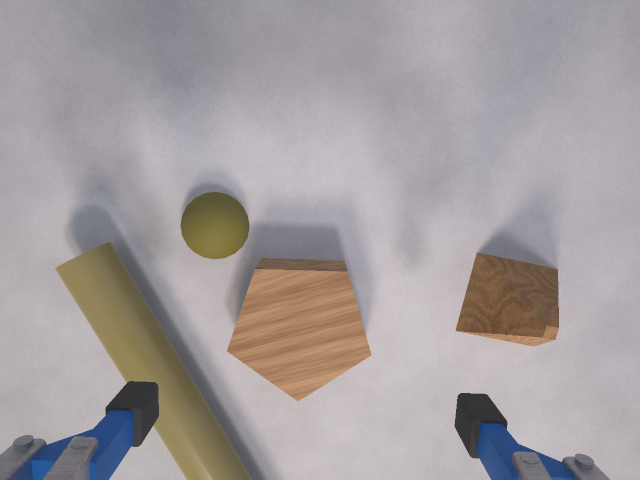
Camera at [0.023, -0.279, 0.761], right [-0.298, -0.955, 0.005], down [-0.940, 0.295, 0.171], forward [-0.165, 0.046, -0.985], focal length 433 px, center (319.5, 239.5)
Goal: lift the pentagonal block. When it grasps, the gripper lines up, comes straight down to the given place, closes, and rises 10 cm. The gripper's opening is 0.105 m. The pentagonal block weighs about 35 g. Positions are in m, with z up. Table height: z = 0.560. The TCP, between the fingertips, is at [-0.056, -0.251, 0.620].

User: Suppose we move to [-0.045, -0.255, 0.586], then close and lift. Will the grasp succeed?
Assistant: No

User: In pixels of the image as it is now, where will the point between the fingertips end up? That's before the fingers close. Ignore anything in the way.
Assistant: [310, 336]

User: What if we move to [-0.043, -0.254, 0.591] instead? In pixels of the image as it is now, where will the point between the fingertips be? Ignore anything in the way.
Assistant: [307, 337]

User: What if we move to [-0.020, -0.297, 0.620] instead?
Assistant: [408, 273]

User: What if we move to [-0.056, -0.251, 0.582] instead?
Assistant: [309, 358]

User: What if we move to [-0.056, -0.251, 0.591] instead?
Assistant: [309, 367]

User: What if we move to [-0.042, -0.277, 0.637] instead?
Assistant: [374, 370]

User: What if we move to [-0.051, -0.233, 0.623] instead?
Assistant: [254, 410]
